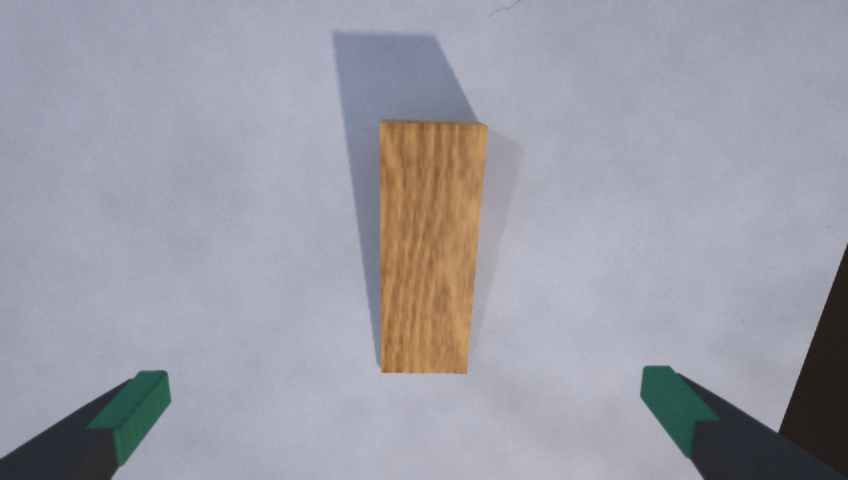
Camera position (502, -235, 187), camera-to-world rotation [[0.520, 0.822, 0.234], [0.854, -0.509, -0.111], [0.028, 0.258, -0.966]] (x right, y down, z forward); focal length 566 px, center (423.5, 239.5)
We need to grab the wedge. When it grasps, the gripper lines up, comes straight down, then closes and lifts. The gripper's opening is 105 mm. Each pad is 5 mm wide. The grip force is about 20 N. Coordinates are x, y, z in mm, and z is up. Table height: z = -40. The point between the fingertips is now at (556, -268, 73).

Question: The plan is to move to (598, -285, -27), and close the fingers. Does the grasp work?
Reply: No.

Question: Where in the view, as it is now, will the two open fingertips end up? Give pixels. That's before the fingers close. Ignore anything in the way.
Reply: (299, 358) and (552, 356)

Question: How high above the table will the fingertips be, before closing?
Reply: 13 mm

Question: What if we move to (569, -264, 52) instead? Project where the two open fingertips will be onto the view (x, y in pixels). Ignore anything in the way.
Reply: (248, 374) and (645, 370)

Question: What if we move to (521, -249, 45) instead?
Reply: (189, 188) and (604, 188)
